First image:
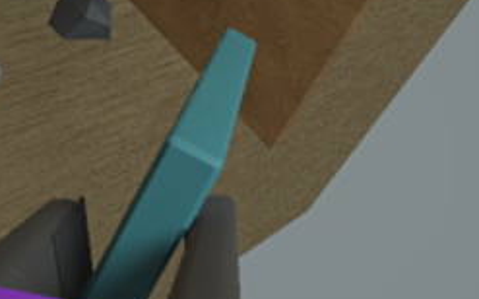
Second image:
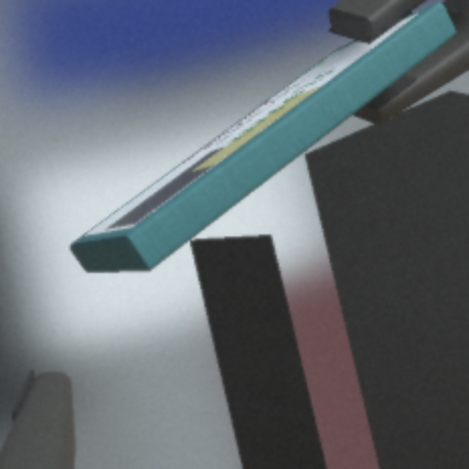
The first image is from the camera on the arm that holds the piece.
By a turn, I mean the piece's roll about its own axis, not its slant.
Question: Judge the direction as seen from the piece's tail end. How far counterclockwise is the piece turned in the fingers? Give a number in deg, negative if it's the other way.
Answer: -31
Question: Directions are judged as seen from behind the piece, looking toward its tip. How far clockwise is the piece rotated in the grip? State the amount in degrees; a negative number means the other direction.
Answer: +31
